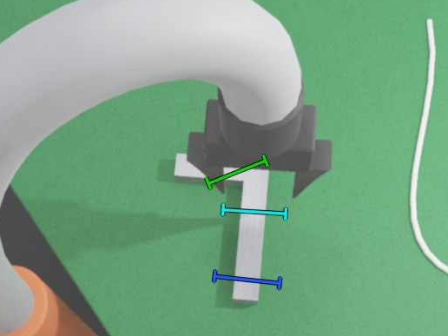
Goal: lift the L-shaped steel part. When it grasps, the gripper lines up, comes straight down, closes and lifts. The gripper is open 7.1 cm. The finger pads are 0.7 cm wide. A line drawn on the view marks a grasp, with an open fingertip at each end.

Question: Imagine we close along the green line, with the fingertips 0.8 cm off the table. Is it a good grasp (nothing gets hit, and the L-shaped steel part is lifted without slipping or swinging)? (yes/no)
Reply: no
